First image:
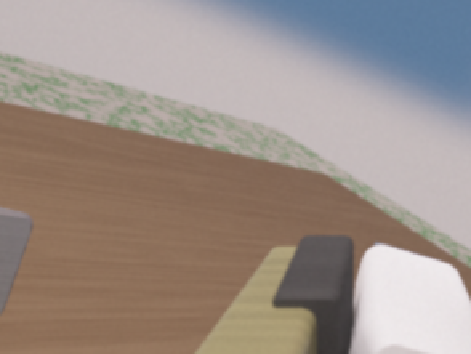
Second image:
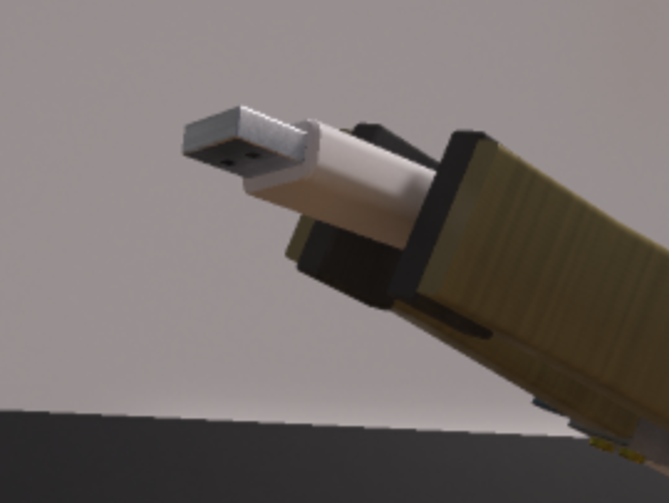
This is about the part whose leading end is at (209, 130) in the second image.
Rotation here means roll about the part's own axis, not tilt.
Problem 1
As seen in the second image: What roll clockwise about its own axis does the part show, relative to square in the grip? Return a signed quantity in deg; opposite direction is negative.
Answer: -16
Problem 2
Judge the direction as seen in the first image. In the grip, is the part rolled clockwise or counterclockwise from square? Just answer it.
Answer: clockwise
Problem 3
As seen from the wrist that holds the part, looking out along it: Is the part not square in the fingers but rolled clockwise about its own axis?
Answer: yes
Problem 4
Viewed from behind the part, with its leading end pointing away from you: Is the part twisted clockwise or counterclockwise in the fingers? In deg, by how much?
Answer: clockwise, 16°
